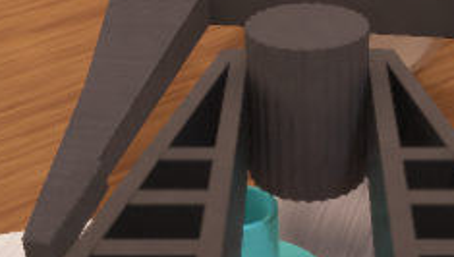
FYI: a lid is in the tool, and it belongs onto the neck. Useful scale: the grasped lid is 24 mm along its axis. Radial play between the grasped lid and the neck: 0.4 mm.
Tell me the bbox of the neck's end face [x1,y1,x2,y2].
[204, 184, 278, 229]

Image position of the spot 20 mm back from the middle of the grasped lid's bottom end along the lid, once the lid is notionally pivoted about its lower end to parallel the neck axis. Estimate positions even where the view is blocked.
(308, 53)

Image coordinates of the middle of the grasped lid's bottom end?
(308, 170)

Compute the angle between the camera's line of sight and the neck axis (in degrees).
54°

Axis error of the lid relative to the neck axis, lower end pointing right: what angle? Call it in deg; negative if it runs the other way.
0

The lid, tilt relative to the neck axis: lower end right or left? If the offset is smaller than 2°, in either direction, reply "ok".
ok

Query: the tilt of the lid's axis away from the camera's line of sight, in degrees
59°

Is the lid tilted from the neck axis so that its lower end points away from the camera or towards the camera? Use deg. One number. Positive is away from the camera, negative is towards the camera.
-4

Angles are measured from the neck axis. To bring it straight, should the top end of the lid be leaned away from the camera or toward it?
Lean it 4 degrees toward the camera.

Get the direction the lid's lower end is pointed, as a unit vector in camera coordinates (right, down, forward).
[0.01, 0.92, 0.39]

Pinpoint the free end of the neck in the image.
(241, 206)

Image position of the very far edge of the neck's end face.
(242, 184)

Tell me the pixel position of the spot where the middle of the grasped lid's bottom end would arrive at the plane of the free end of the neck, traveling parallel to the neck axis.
(308, 205)
